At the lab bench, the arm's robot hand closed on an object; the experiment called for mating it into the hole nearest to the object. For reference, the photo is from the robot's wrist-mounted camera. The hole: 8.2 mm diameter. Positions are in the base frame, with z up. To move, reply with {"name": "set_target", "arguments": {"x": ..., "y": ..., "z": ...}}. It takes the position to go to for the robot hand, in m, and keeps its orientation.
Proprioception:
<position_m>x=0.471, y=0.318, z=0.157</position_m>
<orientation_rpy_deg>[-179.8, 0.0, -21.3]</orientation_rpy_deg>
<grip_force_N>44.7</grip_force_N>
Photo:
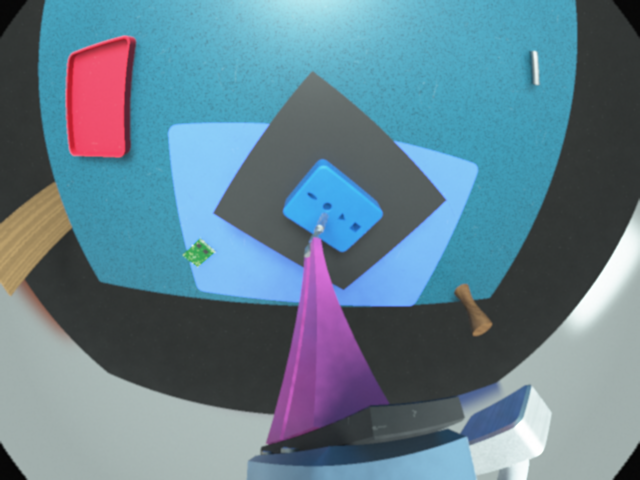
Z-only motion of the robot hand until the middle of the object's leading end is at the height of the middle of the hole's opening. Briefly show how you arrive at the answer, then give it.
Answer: Now at x=0.471, y=0.318, z=0.157
Move by x=0.000, y=0.000, z=-0.014
x: 0.471 + 0.000 = 0.471
y: 0.318 + 0.000 = 0.318
z: 0.157 - 0.014 = 0.143
So: {"name": "set_target", "arguments": {"x": 0.471, "y": 0.318, "z": 0.143}}
